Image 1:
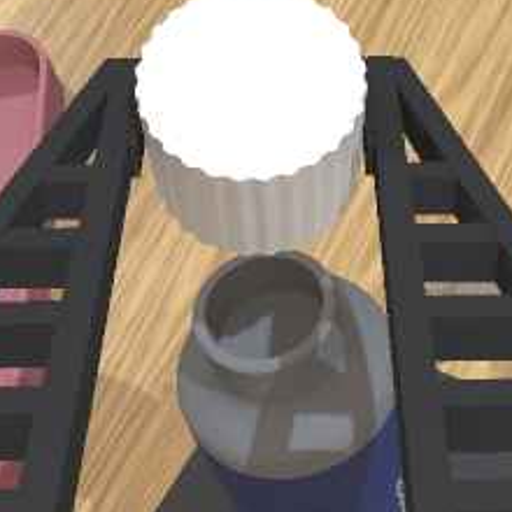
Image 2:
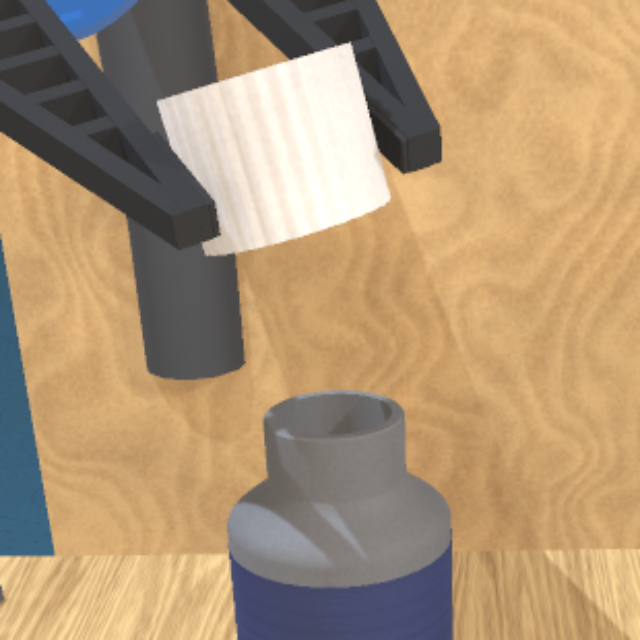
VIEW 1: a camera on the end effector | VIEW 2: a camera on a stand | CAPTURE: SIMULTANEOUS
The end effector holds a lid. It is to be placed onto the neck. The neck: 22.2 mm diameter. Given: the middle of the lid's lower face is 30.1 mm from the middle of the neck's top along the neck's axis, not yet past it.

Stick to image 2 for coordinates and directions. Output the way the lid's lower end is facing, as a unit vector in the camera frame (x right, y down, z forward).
[0.27, 0.88, 0.38]
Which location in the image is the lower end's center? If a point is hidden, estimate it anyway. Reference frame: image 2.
(297, 225)
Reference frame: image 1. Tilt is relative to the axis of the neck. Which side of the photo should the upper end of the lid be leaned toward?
The left.
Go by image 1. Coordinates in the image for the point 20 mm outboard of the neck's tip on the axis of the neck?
(234, 230)
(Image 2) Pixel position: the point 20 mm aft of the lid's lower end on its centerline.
(255, 78)
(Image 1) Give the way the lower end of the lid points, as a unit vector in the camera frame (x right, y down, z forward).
[-0.03, 0.46, 0.89]
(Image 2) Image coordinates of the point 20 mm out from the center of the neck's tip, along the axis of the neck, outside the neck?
(327, 286)
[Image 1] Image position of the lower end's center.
(257, 162)
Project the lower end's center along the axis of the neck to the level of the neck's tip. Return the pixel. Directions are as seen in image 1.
(298, 284)
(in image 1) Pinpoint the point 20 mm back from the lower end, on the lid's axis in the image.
(251, 82)
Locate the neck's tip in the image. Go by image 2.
(333, 413)
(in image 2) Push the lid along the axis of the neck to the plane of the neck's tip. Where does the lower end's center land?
(310, 426)
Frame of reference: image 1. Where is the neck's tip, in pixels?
(263, 306)
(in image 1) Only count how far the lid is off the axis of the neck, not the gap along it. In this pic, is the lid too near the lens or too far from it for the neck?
Too far
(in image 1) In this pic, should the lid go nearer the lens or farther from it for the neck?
Nearer
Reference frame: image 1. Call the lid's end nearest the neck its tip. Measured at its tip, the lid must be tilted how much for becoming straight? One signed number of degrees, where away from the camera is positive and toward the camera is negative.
-13.0°
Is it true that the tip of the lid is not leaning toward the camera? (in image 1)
Yes
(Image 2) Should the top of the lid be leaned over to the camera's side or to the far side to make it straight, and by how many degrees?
To the camera's side, 6.2 degrees.
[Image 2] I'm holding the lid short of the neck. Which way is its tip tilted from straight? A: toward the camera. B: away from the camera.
A
